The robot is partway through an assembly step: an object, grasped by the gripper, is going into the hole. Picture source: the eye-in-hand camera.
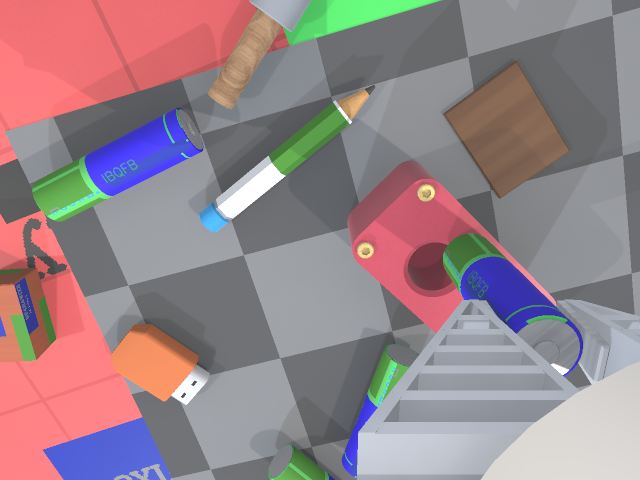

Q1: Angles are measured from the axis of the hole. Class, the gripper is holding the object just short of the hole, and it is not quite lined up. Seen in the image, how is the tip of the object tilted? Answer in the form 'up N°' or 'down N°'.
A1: down 2°
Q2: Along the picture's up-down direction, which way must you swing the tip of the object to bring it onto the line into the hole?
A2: Upward
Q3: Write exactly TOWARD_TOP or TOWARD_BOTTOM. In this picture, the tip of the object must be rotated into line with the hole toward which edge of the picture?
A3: TOWARD_TOP
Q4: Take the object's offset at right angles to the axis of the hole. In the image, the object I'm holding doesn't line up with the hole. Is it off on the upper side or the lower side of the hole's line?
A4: upper
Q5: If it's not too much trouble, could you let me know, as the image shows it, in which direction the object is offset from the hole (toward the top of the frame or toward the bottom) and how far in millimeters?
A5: Toward the top of the frame, 6 mm
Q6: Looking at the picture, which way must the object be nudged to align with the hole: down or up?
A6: Down
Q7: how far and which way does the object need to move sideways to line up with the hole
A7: 11 mm left
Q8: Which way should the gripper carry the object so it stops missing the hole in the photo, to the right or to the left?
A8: It should carry it to the left.
